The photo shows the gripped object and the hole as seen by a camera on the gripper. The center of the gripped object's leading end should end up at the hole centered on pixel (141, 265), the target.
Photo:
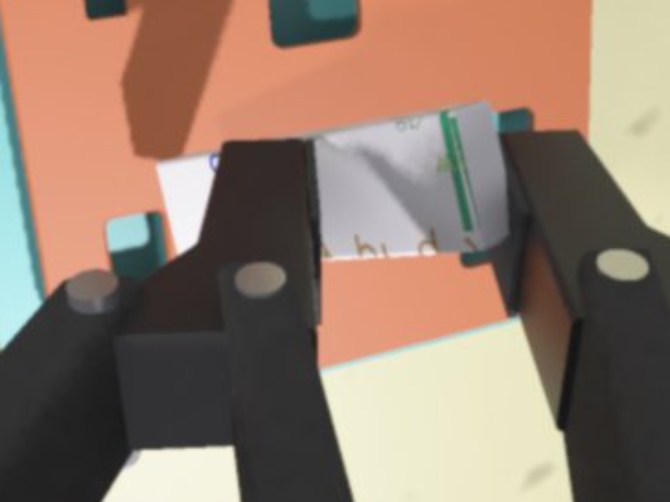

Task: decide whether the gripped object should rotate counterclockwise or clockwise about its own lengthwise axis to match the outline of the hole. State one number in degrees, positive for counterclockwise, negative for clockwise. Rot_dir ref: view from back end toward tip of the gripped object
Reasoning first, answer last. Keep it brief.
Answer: Across its tip, its midline runs from [175, 161] to [199, 258]
Matched to the hole, that would run from [175, 161] to [199, 258]
So it's rolled about 0°
Answer: 0
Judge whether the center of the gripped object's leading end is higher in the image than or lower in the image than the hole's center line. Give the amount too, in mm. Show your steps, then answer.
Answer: Tip at [187, 210], hole at [141, 265]
Gap along the axis ≈ 14.0 mm
Pushed straight in, it lands at [164, 179]
Its miss has a component of 81.6 px up in the image
Scale that way ≈ 6.0 px/mm
Offset = 81.6 / 6.0 = 13.6 mm
Answer: higher, 13.6 mm
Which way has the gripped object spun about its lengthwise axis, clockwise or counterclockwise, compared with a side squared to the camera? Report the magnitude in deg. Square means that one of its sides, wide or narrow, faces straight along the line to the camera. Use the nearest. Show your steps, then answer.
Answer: Across its tip, its midline runs from [175, 161] to [199, 258]
Square to the camera, that would run from [181, 160] to [193, 259]
So it's rolled about 9° counterclockwise
Answer: counterclockwise, 9 deg
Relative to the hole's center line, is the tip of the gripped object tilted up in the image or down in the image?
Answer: down
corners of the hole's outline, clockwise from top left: [105, 221], [163, 210], [175, 306], [119, 319]
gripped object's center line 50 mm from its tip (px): [470, 176]
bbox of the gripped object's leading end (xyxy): [157, 156, 216, 264]
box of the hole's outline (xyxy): [105, 210, 175, 319]
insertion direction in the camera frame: [-0.37, -0.29, 0.88]
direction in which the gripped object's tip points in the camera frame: [-0.71, 0.10, 0.70]
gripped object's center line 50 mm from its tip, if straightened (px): [315, 374]
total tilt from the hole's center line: 32 deg
